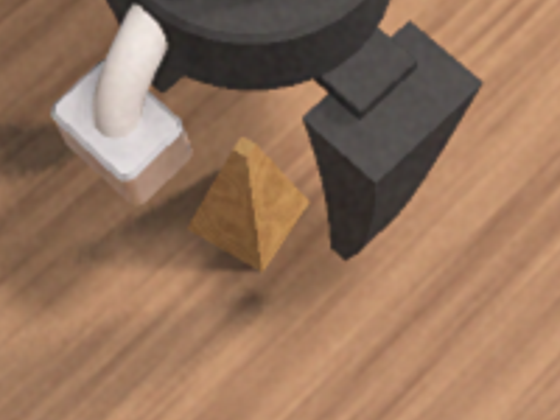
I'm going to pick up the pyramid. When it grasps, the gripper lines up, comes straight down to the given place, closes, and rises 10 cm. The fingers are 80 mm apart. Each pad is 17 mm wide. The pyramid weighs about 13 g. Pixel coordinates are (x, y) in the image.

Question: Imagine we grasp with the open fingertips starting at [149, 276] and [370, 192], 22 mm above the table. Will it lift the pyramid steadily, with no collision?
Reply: No.
